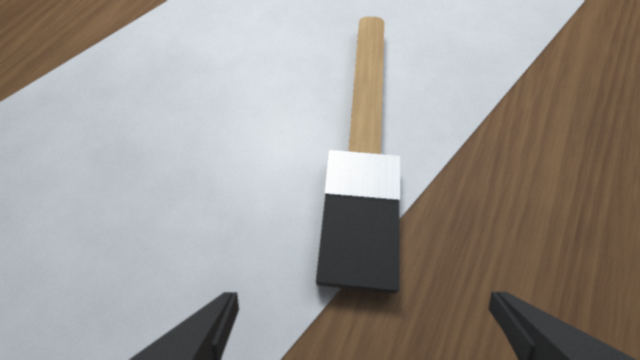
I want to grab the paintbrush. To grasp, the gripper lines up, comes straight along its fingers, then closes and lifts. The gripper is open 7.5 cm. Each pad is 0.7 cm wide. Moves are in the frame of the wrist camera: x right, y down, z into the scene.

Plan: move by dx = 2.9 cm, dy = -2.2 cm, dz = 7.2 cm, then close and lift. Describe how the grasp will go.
A finger hits the paintbrush on the way in.

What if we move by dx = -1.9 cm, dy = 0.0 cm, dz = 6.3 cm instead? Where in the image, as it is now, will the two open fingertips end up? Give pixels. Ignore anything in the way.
[232, 253] and [383, 252]

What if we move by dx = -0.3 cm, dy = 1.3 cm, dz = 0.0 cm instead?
[229, 342] and [479, 342]

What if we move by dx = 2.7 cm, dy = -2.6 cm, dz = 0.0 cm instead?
[327, 214] and [580, 212]
